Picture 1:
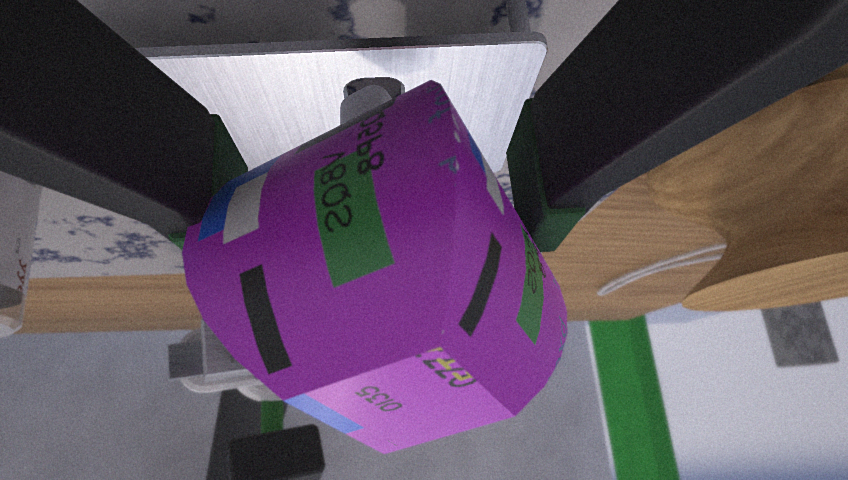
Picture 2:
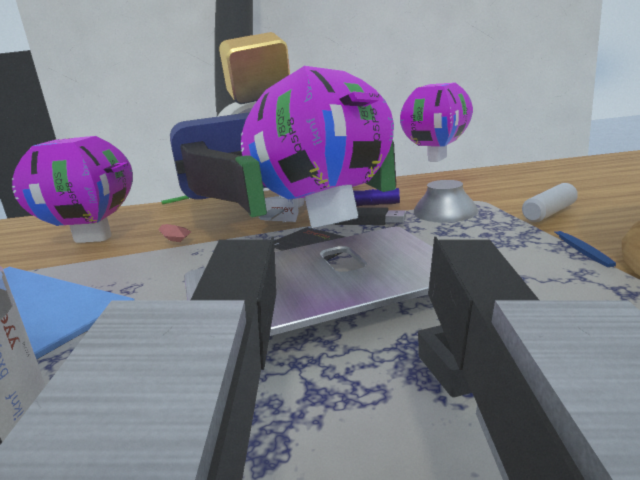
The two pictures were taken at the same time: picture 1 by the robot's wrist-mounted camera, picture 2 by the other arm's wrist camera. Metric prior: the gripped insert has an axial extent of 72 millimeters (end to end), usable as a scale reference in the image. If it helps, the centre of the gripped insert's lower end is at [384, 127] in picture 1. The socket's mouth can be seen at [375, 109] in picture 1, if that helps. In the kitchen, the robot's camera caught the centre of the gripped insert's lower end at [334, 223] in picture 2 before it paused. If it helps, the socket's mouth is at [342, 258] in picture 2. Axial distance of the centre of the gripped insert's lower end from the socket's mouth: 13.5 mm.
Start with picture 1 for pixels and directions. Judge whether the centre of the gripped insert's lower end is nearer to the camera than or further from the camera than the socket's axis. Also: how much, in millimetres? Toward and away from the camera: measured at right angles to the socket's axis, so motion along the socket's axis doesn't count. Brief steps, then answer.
Picture 1: tip at [384, 127], socket at [375, 109]
Picture 2: tip at [334, 223], socket at [342, 258]
Let g be the gap along the axis, d the offset away from picture 1's camera, and s the offset to the right in picture 1
s ≈ 2.0 mm
In picture 1 it looks 4.3 mm out along the axis: 0.85 g + 0.53 d = 4.3
In picture 2 it looks 17.7 mm out along the axis: 0.92 g - 0.38 d + 0.13 s = 17.7
Solving: g = 13.4 mm, d = -13.4 mm
=> 13.4 mm nearer
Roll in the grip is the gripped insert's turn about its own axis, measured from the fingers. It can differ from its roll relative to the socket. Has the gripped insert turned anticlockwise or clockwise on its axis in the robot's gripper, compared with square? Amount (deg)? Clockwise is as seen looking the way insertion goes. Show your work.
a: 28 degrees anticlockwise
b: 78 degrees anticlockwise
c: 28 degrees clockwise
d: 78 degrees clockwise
Across its tip, its midline runs from [364, 137] to [405, 117]
Square in the fingers, that would run from [361, 128] to [408, 126]
So it's rolled about 28° anticlockwise
=> a
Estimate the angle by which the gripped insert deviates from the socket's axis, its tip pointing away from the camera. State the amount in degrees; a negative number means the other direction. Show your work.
If it were straight, the gripped insert would be seen about 60° from end-on
It's seen about 38° from end-on
Its back end leans 60 - 38 = 22° nearer to the camera, so its tip points further from the camera
=> 22
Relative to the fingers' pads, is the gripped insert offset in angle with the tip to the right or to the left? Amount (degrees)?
0 degrees
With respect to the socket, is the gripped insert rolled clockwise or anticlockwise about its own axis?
anticlockwise
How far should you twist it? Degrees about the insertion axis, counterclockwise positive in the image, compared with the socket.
-28
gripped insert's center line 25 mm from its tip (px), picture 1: [390, 200]
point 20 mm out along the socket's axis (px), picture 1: [379, 175]
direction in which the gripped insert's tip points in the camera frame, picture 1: [-0.10, -0.76, 0.64]
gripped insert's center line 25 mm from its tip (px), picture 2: [324, 173]
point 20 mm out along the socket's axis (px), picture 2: [338, 218]
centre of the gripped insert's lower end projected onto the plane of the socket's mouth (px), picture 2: [336, 248]
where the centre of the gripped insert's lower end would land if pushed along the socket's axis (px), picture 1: [381, 80]
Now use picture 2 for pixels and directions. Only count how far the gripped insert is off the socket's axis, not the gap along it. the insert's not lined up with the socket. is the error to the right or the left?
to the left
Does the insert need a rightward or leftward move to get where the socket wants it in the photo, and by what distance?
Rightward, 2.3 mm
